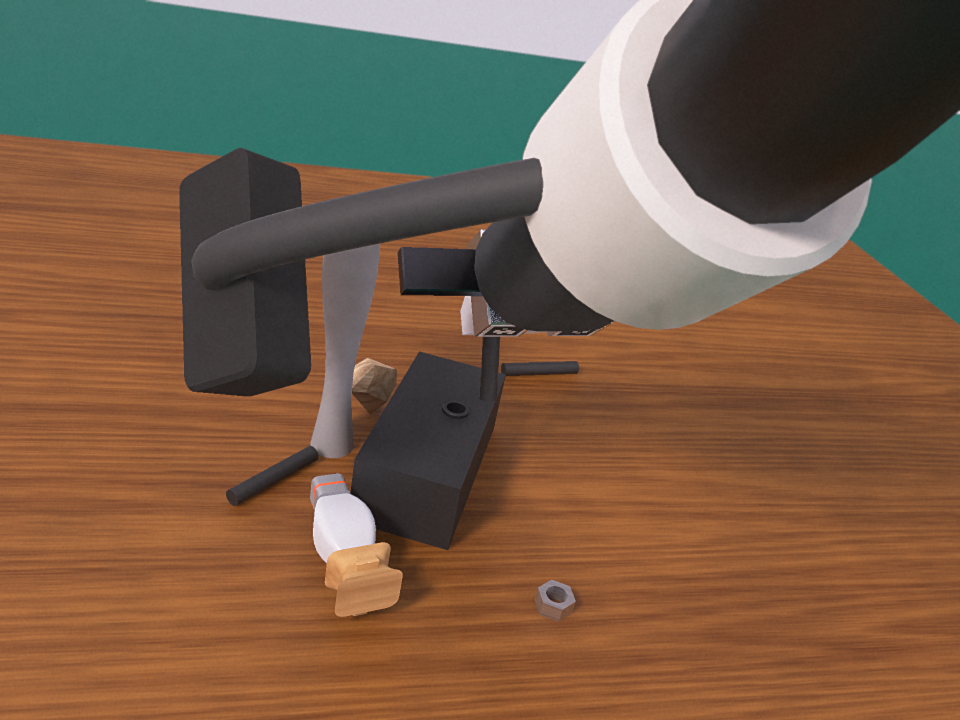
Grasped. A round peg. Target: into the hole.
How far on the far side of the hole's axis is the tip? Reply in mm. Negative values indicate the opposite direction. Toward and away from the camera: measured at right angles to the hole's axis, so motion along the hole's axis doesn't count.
-6.0
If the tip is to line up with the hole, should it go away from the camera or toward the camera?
Away
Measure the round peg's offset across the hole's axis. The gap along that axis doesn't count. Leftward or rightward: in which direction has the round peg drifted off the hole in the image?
Rightward
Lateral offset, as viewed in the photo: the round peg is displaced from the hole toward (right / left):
Right
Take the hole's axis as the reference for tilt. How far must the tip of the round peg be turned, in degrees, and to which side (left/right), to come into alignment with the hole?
8 degrees, left
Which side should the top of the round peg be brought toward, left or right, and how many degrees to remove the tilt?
Right, 8°
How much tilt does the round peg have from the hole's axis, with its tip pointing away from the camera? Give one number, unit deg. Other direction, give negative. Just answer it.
-13
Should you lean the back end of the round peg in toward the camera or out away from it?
toward
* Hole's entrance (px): (456, 407)
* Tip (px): (488, 398)
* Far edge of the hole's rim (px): (457, 402)
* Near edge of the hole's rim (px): (455, 412)
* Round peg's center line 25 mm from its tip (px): (491, 340)
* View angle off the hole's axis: 56°
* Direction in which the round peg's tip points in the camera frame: [-0.05, 0.95, 0.30]
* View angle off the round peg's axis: 70°
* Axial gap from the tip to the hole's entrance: 11.5 mm
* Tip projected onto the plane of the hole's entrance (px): (483, 421)
